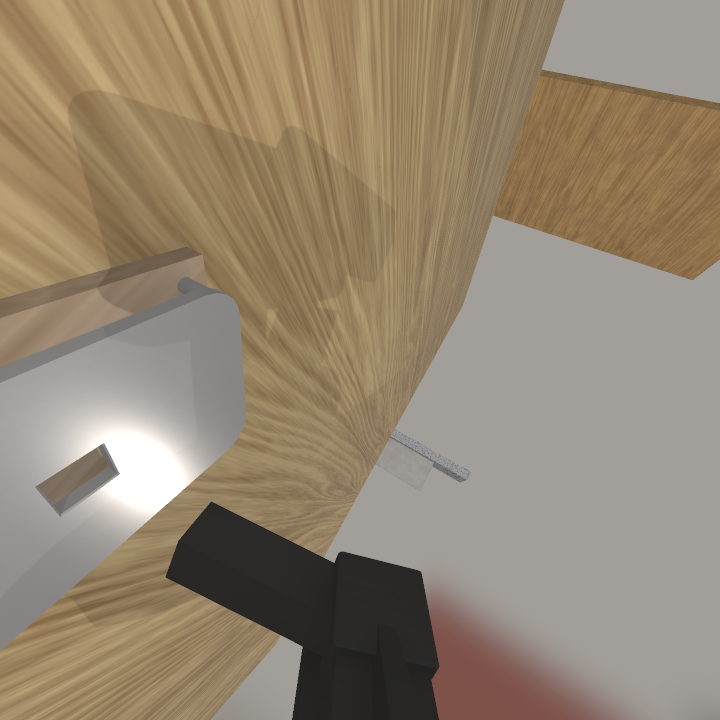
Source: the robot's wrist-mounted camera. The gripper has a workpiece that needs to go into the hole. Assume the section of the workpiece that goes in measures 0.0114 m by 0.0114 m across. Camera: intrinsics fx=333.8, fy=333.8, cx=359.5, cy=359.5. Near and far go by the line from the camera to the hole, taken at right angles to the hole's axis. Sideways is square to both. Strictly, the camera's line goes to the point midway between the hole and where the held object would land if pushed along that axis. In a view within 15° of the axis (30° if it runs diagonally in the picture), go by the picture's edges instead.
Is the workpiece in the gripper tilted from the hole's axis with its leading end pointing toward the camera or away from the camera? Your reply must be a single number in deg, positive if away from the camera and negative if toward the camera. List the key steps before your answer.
If it were straight, the workpiece would be seen about 67° from end-on
It's seen about 79° from end-on
Its back end leans 79 - 67 = 12° away from the camera, so its leading end points toward the camera
Answer: -12
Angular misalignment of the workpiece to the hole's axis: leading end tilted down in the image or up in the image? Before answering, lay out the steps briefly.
Leading end at [189, 537]
30 mm back along its center line: [311, 598]
If it were straight, that would be at [298, 627]
The difference has a component of 32.9 px up in the image
At about 5.92 px/mm, that's 32.9 / 5.92 = 5.6 mm
Its back end leans asin(5.6 / 30) = 11° that way, so its leading end points down in the image
Answer: Down
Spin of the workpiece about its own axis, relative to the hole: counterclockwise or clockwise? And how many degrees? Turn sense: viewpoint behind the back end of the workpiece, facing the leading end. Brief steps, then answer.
Across its leading end, its midline runs from [171, 559] to [204, 518]
Matched to the hole, that would run from [170, 564] to [205, 513]
So it's rolled about 22° clockwise
Answer: Clockwise, 22 degrees
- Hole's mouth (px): [82, 479]
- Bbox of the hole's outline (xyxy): [37, 444, 118, 515]
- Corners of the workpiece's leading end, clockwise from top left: [211, 501], [198, 534], [165, 577], [178, 540]
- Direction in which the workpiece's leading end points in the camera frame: [-0.90, -0.44, 0.01]
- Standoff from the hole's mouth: 29.8 mm
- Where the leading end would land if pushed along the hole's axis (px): [103, 466]
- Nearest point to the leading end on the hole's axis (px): [170, 555]
